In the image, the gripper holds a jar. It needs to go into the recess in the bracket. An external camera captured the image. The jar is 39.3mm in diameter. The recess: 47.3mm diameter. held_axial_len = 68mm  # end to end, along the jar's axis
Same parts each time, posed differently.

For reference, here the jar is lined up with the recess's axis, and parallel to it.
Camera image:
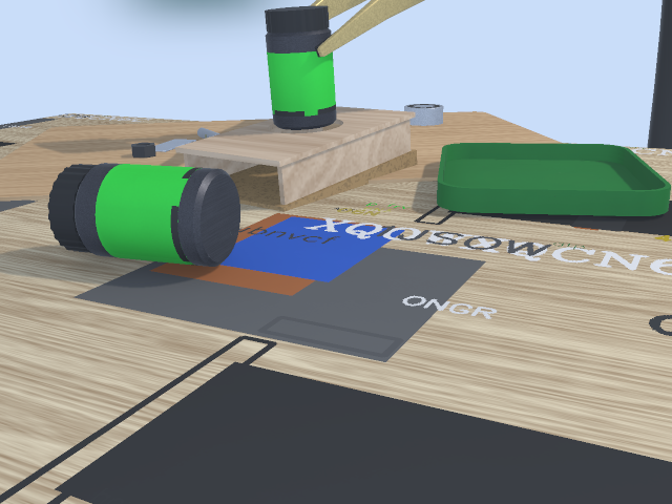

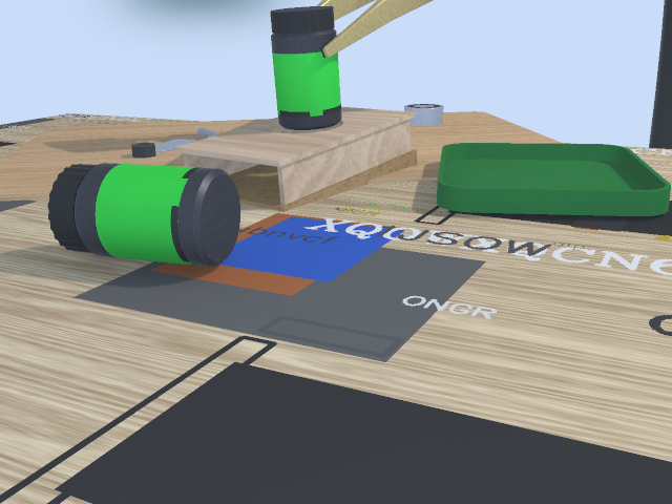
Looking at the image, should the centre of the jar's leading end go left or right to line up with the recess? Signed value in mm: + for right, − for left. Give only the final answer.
-3.2

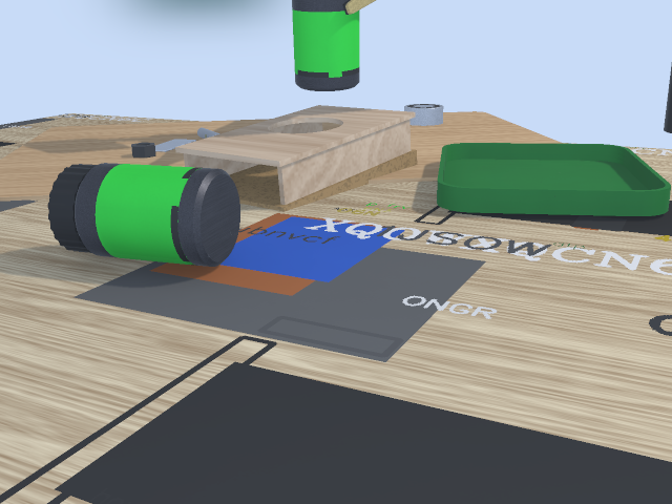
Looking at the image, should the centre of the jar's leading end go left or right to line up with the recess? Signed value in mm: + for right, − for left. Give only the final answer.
-15.4
